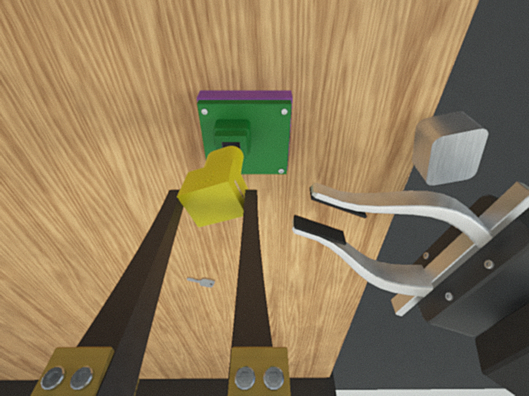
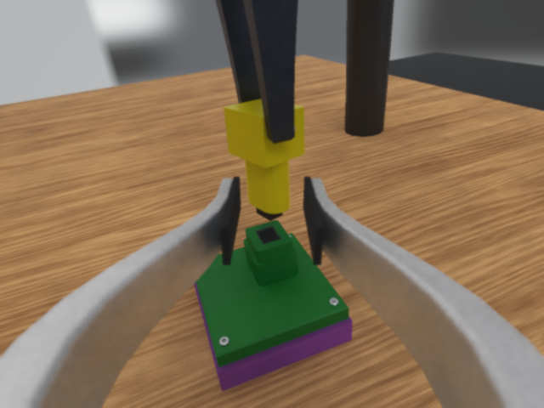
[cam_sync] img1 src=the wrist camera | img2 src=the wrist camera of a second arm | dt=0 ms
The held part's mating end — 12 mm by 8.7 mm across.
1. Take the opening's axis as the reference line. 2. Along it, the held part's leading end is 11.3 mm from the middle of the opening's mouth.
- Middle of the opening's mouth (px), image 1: [231, 147]
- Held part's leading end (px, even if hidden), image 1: [226, 153]
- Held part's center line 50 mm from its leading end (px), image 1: [214, 196]
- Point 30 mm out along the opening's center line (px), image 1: [227, 172]
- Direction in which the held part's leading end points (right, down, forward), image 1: [0.03, -0.60, 0.80]
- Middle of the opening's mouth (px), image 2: [267, 234]
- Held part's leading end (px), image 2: [269, 214]
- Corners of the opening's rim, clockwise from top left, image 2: [256, 231], [272, 226], [280, 238], [263, 243]
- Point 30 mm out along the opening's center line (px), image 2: [262, 187]
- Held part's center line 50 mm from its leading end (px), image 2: [264, 123]
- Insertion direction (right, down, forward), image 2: [0.09, 0.86, 0.51]
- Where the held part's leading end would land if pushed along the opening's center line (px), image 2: [271, 231]
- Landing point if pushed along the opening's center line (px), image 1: [228, 144]

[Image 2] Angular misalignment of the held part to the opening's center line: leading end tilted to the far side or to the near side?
Near side

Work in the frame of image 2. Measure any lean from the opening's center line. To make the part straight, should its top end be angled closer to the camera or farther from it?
It should be angled closer to the camera.

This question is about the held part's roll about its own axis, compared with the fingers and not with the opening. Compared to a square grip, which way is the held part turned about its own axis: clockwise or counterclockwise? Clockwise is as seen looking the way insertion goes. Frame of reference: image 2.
Counterclockwise

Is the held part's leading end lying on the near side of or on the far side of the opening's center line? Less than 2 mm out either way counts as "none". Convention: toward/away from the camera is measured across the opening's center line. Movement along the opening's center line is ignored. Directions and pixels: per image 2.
Far side

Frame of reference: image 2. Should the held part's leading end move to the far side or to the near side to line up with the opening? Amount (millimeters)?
Near side, 2.8 mm

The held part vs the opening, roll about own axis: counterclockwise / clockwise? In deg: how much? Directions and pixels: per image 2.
Counterclockwise, 20°

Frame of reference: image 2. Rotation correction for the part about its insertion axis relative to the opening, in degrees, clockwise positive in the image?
+20

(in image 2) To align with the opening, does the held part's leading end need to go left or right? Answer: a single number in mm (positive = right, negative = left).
-2.2

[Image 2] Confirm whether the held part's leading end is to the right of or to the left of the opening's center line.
Right

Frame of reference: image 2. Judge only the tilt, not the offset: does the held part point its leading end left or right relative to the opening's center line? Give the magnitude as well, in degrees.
Left, 3°

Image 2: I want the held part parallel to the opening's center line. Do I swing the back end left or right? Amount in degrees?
Left, 3°

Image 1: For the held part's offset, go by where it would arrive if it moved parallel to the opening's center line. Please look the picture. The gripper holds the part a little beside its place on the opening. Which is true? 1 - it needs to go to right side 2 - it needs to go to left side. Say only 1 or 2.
1

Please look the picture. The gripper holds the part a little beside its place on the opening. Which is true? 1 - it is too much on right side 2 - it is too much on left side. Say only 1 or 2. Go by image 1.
2
